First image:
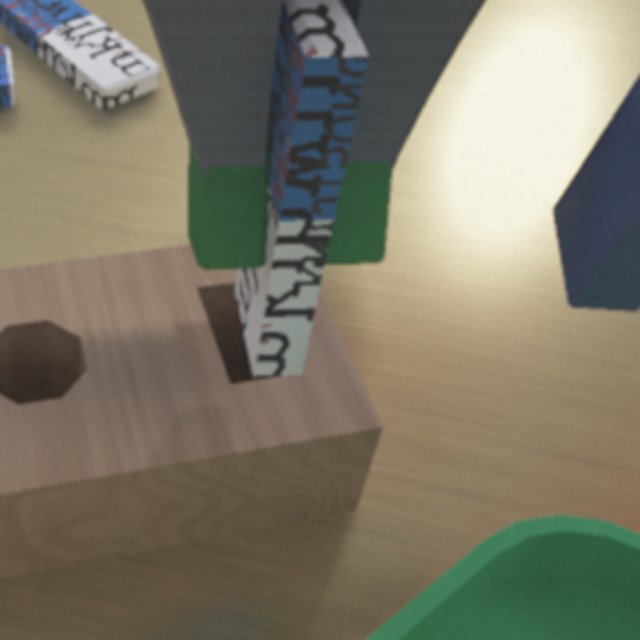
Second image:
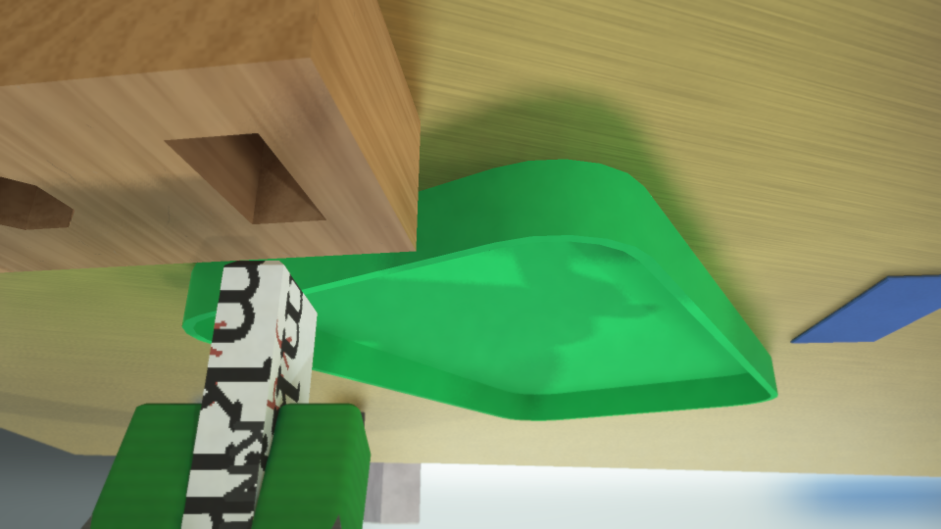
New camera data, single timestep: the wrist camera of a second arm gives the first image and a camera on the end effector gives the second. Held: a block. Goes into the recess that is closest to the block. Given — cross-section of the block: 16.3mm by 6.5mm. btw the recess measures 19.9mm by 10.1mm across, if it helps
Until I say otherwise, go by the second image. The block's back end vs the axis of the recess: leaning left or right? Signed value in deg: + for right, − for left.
0
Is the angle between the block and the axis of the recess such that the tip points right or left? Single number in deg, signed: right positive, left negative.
0
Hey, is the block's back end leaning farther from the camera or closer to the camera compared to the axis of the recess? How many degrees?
closer, 2°
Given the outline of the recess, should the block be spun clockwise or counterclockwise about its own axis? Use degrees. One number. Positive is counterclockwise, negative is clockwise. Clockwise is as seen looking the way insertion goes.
8
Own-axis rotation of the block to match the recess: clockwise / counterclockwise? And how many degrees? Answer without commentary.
counterclockwise, 8°
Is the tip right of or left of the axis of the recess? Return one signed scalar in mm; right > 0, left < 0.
3.9
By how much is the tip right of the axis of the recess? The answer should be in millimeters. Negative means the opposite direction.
3.9
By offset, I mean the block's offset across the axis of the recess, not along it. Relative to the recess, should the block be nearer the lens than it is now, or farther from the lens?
Nearer
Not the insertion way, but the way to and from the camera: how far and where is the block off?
8.2 mm too far from the camera
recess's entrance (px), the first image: (244, 328)
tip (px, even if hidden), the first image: (266, 335)
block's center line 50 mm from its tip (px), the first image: (318, 23)
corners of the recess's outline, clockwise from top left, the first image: (196, 287), (256, 279), (295, 374), (230, 384)
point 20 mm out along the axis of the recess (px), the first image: (257, 234)
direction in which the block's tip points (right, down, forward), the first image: [-0.04, 0.77, 0.64]
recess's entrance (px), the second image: (254, 185)
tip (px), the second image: (276, 284)
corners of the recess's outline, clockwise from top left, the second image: (163, 140), (258, 132), (326, 220), (252, 224)
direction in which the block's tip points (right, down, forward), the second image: [-0.01, -0.92, 0.40]
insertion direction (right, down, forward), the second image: [0.00, -0.93, 0.37]
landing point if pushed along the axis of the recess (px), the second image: (284, 219)
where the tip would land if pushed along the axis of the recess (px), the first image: (259, 374)
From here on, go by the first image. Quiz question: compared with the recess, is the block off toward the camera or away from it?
Toward it
